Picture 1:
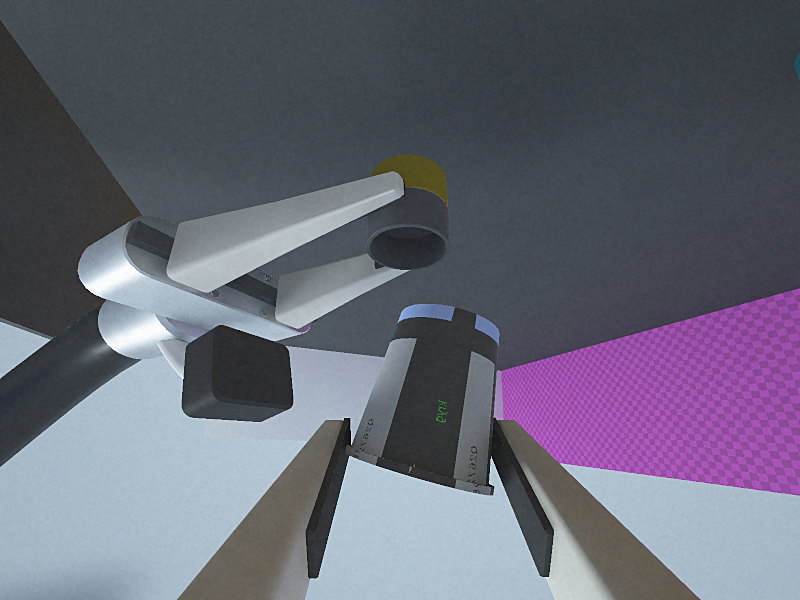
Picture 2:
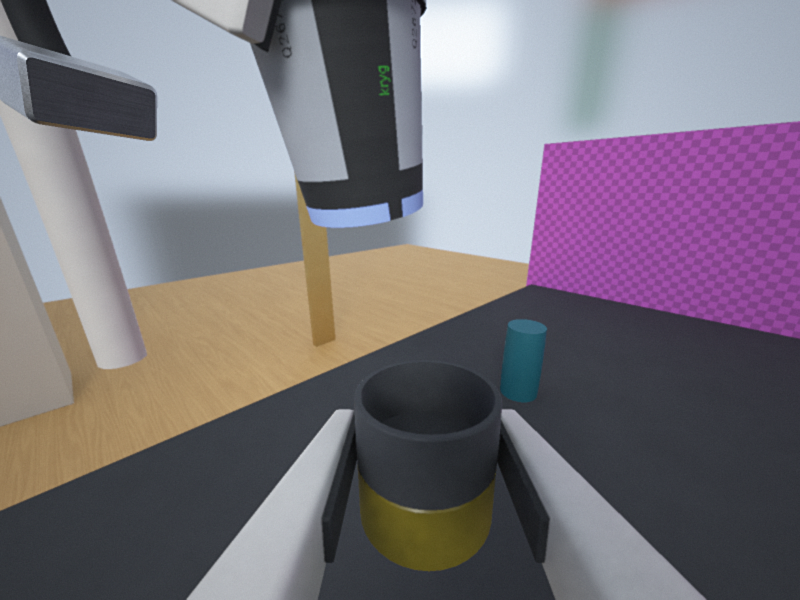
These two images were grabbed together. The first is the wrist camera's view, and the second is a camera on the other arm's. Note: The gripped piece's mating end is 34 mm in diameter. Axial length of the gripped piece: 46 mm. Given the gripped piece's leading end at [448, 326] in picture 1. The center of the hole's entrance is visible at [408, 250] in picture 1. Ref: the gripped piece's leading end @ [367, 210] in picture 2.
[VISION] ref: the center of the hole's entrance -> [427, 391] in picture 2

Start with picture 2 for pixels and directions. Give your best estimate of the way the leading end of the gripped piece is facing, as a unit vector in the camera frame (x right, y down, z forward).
[0.12, 0.86, 0.49]
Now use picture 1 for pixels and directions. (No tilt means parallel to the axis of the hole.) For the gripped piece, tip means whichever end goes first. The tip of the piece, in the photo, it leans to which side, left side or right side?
right
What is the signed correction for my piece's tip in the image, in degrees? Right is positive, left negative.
-14°
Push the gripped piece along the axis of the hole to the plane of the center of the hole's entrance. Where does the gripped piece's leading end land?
[443, 213]
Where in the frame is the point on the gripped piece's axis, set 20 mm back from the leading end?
[436, 383]
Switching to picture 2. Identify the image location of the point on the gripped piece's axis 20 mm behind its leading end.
[354, 137]
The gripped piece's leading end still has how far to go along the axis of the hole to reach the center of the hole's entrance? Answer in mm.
47.5 mm
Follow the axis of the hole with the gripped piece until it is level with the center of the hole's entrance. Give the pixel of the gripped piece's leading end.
[372, 353]
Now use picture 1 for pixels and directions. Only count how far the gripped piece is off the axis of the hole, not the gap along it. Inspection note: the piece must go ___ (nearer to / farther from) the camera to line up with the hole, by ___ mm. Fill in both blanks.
Farther from, 26.0 mm
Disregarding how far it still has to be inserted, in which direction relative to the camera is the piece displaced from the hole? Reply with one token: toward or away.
toward
